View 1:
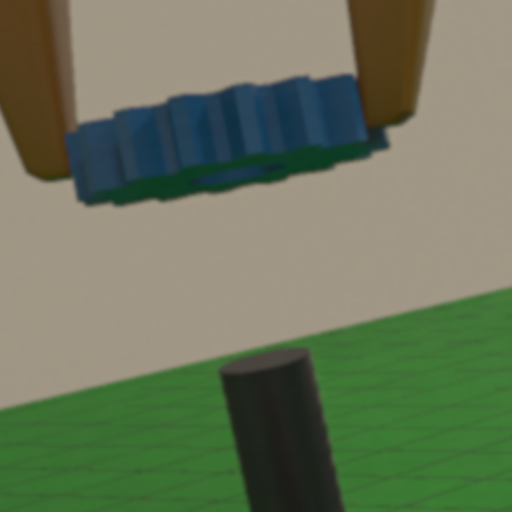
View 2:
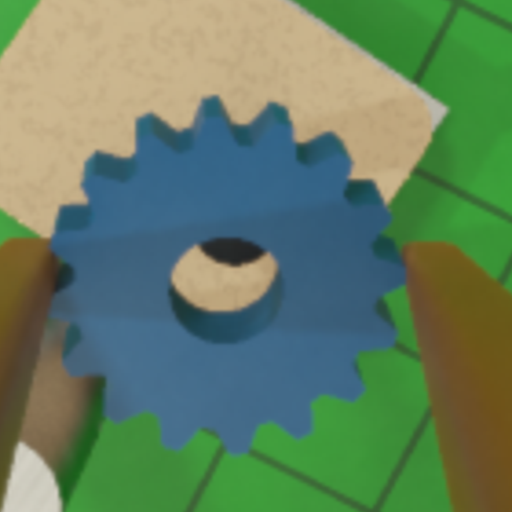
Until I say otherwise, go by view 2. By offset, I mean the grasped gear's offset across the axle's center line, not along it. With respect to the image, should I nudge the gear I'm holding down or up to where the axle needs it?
up
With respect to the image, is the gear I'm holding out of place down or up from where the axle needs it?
down
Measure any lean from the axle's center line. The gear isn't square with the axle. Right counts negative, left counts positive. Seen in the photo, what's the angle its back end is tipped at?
-3°
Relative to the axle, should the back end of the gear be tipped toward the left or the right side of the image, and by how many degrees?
Toward the left side, 3 degrees
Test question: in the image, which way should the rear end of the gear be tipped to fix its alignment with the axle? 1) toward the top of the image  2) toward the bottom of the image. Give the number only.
1
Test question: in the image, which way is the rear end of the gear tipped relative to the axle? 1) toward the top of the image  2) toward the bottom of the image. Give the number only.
2
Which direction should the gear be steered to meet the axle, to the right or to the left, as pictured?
It should be steered to the right.
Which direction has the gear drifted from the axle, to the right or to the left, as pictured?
It has drifted to the left.
